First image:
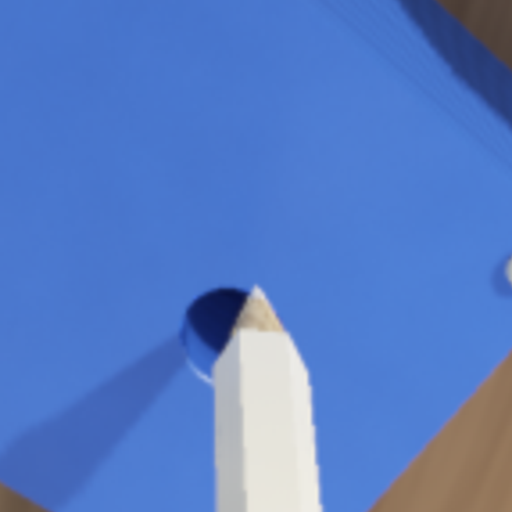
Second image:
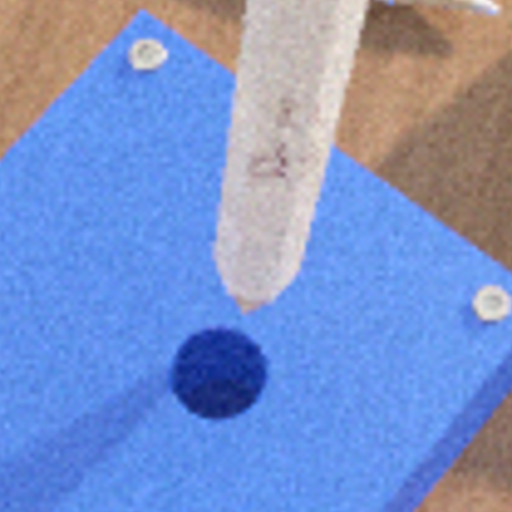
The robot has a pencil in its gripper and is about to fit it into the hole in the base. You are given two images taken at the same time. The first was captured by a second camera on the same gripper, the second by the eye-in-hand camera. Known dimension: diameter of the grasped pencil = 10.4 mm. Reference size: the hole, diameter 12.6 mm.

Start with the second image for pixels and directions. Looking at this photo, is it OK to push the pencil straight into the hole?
Not yet. Swing the pencil's tail end 5 degrees left, pivoting on its leading end. Shift the pencil 4.5 mm left and 7.0 mm towards the camera. Then push it straight in.
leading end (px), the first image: [256, 291]
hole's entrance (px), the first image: [232, 340]
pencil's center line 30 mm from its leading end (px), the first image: [265, 443]
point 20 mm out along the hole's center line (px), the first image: [219, 436]
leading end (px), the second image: [246, 312]
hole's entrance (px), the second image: [217, 373]
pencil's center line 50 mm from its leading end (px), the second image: [280, 139]
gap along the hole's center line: 2.6 mm
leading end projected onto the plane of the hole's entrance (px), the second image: [247, 319]
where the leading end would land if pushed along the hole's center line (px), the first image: [257, 279]
